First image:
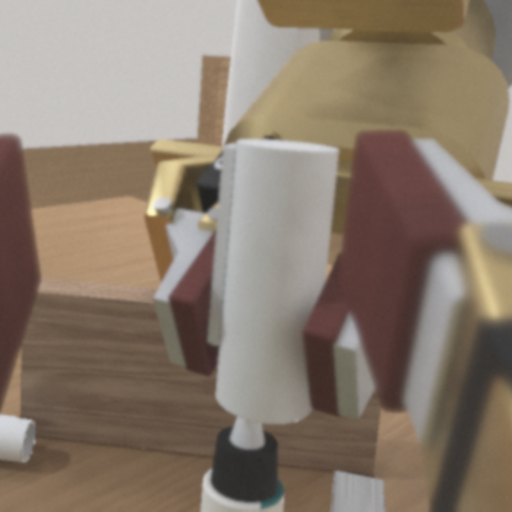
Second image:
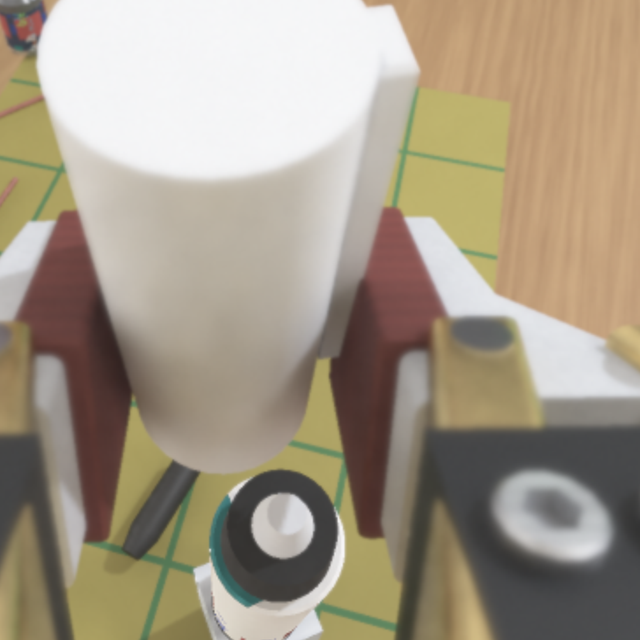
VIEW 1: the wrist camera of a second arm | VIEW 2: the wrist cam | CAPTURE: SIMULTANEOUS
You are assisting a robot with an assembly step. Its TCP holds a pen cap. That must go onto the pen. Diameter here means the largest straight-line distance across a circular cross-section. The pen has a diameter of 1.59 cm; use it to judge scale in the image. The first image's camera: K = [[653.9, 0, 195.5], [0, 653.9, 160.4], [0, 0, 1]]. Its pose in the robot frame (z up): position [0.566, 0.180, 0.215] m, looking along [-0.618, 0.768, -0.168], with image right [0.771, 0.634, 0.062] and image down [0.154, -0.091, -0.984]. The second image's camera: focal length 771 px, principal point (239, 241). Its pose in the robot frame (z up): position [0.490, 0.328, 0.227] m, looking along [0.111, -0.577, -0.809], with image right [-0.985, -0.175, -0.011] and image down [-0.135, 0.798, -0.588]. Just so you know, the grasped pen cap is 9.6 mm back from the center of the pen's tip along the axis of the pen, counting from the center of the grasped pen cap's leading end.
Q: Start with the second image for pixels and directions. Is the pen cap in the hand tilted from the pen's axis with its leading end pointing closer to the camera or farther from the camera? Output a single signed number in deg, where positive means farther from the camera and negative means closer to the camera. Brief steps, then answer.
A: If it were straight, the pen cap would be seen about 20° from end-on
It's seen about 22° from end-on
Its tail end leans 22 - 20 = 2° farther from the camera, so its leading end points closer to the camera
=> -2

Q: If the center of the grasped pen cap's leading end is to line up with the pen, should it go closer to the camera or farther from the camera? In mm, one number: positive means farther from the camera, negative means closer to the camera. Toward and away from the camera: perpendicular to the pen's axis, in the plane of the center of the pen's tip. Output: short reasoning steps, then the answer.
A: The second image: leading end at (222, 389), pen at (286, 513)
The first image: leading end at (263, 400), pen at (249, 411)
Let g be the gap along the axis, d the offset away from the second image's camera, and s the offset to the right in the second image
s ≈ -9.6 mm
In the second image it looks 10.3 mm out along the axis: 0.22 g + 0.95 d + 0.22 s = 10.3
In the first image it looks 2.6 mm out along the axis: 0.91 g - 0.36 d + 0.22 s = 2.6
Solving: g = 9.5 mm, d = 10.9 mm
=> -10.9

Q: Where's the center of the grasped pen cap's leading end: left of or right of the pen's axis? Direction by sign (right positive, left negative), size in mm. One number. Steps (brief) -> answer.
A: Leading end at (222, 389), pen at (286, 513)
Gap along the axis ≈ 9.6 mm
Pushed straight on, it lands at (222, 415)
Its miss has a component of 77.4 px left
Scale that way ≈ 8.03 px/mm
Offset = 77.4 / 8.03 = 9.6 mm
=> -9.6

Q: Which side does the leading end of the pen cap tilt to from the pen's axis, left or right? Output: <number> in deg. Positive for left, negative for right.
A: -1
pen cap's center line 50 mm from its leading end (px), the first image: (285, 164)
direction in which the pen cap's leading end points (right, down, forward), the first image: [-0.08, 0.99, 0.12]
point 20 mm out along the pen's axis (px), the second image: (302, 469)
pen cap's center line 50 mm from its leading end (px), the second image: (211, 89)
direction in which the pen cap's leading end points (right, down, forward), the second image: [0.00, 0.54, 0.84]
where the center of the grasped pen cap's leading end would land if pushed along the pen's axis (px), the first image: (260, 443)

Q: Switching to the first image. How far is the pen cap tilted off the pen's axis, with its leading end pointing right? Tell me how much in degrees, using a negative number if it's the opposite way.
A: 0

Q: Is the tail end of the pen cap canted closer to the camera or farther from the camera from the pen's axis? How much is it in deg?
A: closer, 2°

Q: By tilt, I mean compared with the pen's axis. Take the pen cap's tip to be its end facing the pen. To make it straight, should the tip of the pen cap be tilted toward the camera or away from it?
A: The tip should be tilted 2° toward the camera.
